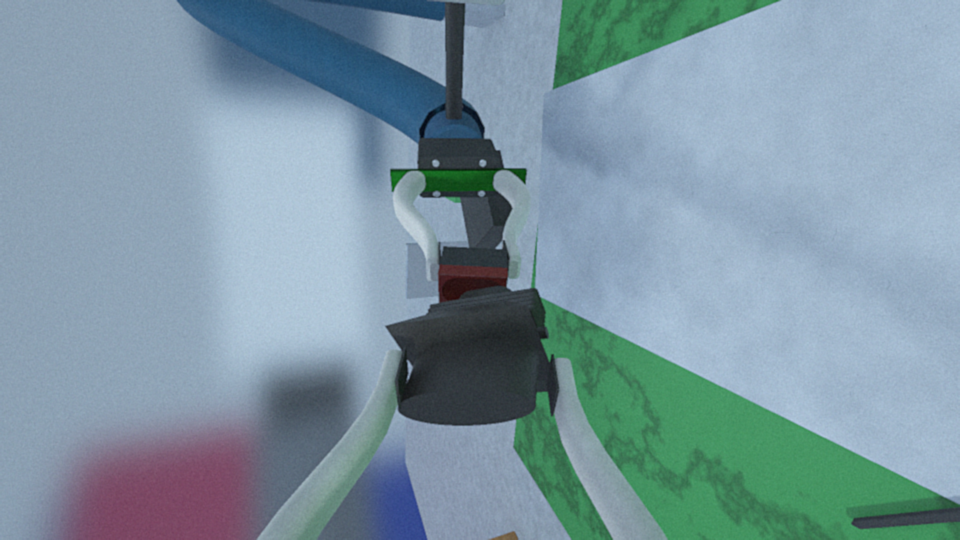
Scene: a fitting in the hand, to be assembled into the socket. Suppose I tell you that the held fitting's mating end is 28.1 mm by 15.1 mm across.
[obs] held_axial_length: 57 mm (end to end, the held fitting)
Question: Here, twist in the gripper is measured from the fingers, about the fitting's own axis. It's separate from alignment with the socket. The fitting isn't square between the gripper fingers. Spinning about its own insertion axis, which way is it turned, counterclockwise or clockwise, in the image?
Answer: counterclockwise
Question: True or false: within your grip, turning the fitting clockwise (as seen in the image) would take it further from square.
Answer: False
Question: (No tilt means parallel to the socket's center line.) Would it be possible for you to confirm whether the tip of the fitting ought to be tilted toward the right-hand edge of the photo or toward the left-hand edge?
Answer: It ought to be tilted toward the left-hand edge.
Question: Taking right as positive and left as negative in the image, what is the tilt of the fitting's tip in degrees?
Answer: 8.0°
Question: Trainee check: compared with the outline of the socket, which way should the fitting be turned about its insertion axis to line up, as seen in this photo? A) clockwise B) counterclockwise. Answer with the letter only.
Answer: A
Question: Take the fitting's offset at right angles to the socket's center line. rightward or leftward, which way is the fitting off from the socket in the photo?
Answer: rightward
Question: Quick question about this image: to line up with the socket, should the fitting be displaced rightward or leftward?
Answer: It should be displaced leftward.
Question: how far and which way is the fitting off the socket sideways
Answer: 8 mm right
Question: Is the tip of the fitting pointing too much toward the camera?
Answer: Yes
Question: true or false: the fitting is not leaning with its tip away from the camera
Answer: true
